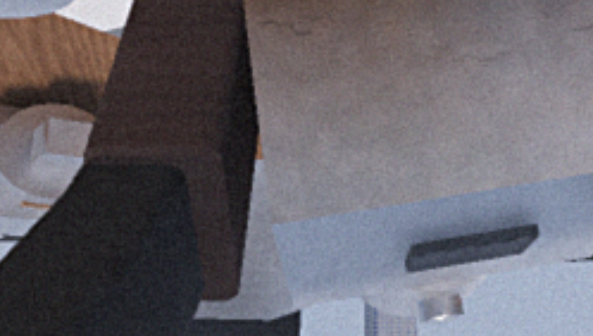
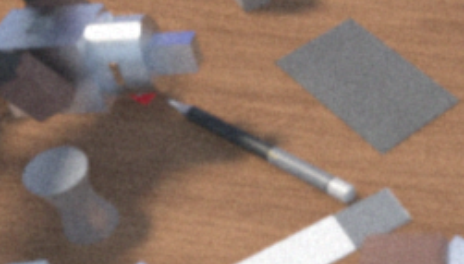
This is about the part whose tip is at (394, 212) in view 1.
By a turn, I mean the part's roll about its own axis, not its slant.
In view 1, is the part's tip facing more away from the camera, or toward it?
Away

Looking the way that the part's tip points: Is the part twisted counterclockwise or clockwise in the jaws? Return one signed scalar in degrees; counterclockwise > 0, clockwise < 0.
10

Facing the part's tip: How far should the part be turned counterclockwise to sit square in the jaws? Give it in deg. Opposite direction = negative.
10

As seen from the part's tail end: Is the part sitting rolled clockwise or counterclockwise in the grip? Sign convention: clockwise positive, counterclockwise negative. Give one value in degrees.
-10

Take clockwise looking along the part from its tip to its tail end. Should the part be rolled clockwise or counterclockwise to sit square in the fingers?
Counterclockwise
